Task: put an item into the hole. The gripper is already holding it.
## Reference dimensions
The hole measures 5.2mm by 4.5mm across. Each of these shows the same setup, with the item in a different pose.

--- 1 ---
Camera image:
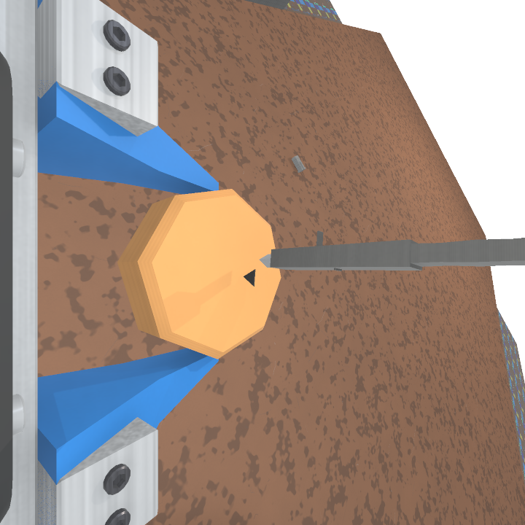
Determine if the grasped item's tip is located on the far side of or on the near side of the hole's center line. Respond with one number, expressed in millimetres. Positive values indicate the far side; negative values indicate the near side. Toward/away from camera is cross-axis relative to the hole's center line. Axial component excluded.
+0.9
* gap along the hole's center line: 5.1 mm

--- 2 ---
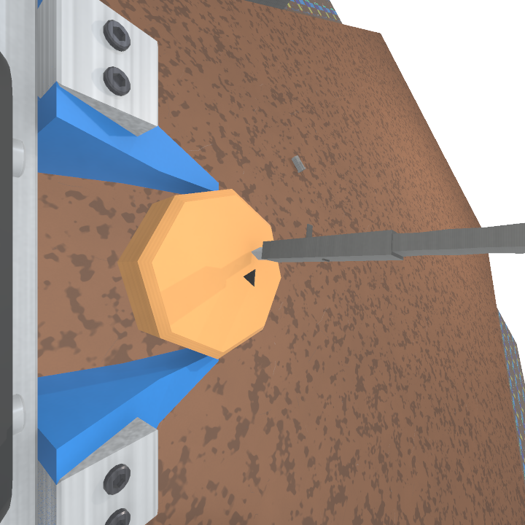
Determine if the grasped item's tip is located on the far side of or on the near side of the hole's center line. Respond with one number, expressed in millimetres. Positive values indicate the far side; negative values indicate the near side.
+1.3
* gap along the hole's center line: 1.1 mm

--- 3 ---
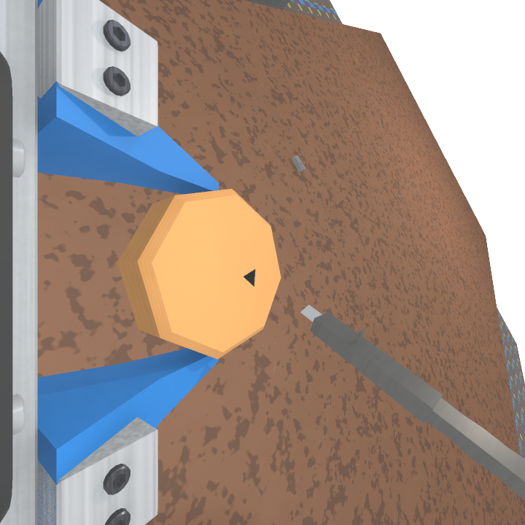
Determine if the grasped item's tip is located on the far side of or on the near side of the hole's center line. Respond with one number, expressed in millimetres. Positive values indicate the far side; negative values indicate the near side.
+18.7
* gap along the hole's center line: 8.5 mm

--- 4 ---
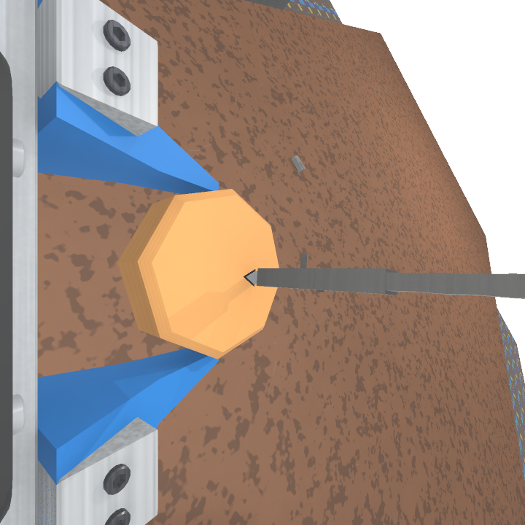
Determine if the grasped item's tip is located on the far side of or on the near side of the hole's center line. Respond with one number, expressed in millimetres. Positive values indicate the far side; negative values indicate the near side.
0.0
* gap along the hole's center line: 0.2 mm

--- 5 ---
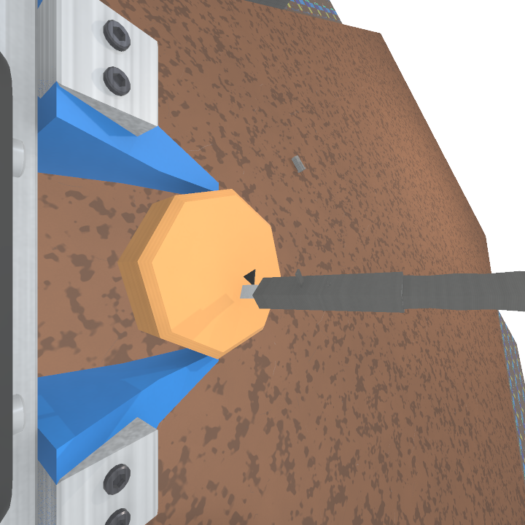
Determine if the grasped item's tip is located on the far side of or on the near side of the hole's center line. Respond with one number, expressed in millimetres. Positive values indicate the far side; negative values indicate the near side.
-4.9
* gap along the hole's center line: 2.3 mm

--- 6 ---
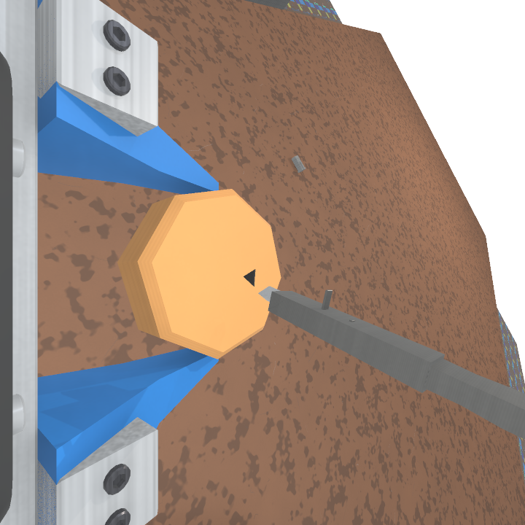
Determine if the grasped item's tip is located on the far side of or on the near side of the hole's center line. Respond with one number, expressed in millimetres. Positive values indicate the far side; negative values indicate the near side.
-4.7
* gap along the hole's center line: 10.9 mm

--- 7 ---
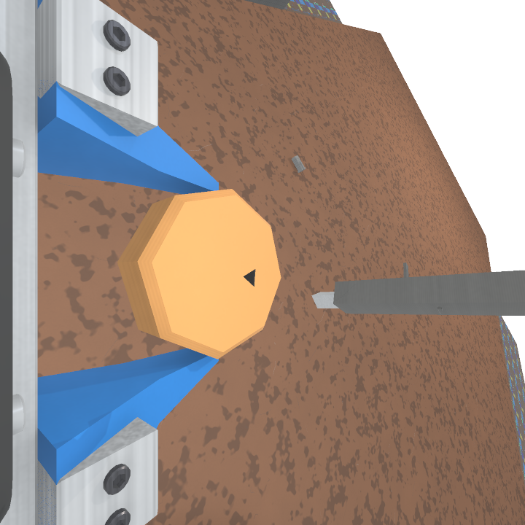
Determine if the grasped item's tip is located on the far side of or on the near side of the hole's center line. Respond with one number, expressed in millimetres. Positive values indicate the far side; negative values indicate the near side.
-2.6
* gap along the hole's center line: 26.7 mm

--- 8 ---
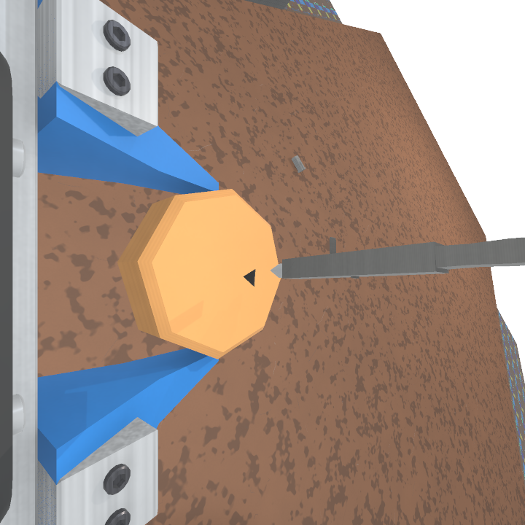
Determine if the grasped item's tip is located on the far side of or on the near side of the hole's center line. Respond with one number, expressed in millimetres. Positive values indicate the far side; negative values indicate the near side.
+0.6
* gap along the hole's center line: 10.0 mm
